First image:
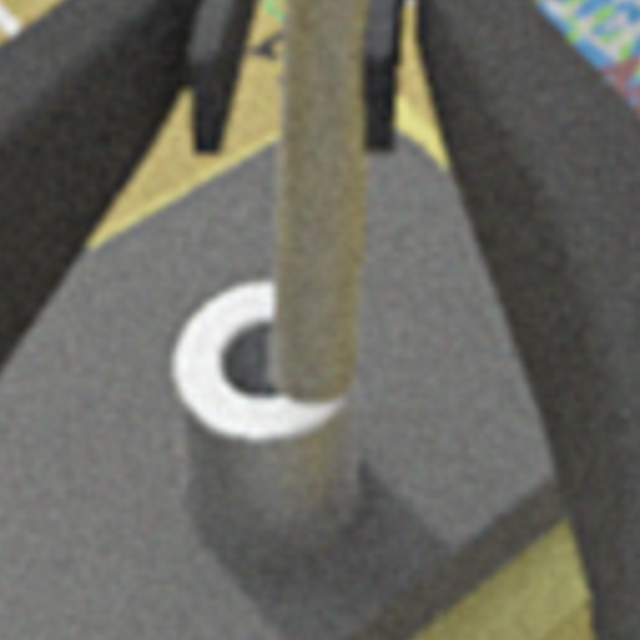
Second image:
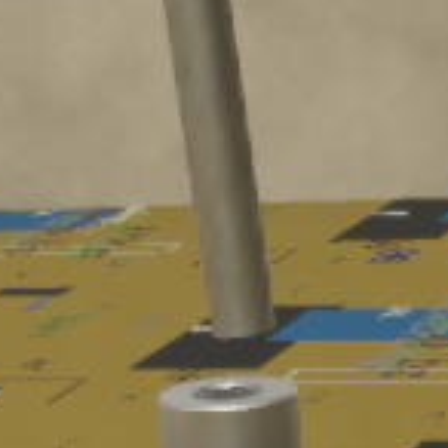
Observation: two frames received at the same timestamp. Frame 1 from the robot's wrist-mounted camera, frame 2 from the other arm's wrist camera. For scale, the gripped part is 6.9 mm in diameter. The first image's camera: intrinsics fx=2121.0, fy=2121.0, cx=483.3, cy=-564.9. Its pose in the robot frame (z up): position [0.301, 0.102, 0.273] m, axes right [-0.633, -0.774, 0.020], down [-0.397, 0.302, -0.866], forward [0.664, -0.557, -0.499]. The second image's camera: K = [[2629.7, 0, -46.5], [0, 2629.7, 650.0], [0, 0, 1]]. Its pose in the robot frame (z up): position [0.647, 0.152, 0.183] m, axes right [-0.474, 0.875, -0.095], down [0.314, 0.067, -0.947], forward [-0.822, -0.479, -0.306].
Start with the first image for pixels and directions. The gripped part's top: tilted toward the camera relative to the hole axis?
no
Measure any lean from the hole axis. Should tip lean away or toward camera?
away
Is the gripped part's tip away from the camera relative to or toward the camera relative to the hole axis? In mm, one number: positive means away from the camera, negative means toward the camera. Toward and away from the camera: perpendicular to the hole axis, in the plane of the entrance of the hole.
-5.2
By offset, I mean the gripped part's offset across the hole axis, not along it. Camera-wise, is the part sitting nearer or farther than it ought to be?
nearer
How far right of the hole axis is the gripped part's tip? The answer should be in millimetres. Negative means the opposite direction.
+3.8
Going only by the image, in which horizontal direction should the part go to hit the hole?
Leftward
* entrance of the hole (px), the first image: (265, 357)
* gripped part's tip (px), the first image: (313, 368)
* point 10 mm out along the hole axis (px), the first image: (261, 275)
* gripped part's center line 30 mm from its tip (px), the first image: (328, 77)
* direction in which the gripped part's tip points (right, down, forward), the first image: [-0.07, 0.89, 0.44]
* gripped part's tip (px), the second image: (244, 330)
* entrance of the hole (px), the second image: (227, 391)
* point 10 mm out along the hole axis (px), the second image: (221, 297)
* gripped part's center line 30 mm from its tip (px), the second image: (203, 47)
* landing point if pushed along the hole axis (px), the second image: (247, 377)
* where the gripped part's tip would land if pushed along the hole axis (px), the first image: (314, 410)
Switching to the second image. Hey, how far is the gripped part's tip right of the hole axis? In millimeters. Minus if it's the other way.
+2.2
